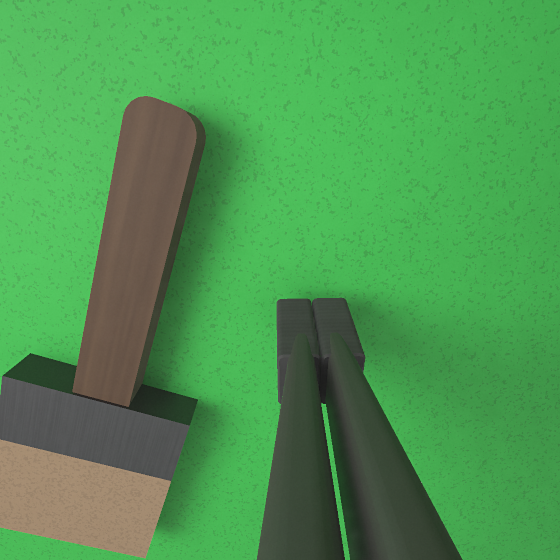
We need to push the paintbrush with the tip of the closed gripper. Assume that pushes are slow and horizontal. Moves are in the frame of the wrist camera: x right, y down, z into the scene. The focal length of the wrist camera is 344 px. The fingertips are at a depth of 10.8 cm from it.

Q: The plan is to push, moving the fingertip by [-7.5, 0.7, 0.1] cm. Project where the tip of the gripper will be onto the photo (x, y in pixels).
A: [74, 340]

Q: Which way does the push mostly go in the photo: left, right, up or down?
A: left

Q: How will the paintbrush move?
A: It slides, and turns counterclockwise by about 25° (seen from above).

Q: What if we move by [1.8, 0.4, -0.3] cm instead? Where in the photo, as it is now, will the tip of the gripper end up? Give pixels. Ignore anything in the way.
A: [371, 334]

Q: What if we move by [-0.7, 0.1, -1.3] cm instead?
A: [287, 330]

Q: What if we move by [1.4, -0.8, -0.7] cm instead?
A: [359, 296]
